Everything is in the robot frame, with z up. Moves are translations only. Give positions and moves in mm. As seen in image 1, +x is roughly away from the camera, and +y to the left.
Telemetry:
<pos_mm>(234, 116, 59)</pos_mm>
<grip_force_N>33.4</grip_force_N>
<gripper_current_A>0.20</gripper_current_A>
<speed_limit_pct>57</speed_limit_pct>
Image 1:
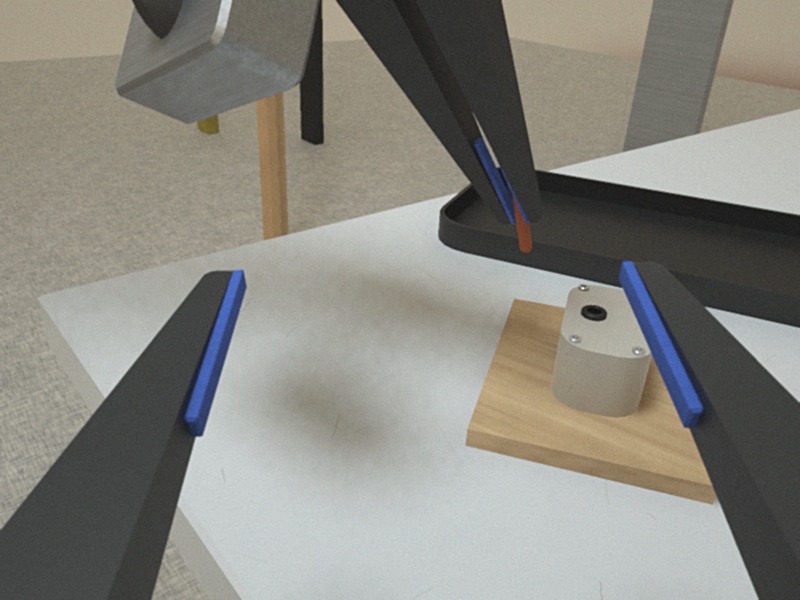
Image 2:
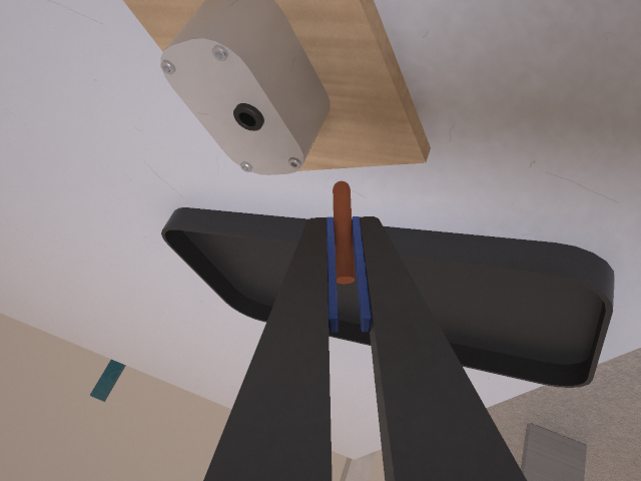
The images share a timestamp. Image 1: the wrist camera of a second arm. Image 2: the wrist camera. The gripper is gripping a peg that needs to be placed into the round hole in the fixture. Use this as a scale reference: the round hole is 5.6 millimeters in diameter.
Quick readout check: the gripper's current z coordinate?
59
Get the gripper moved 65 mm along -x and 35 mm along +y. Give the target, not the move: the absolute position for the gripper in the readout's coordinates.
(169, 151, 59)
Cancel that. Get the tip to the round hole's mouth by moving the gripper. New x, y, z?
(212, 89, 48)
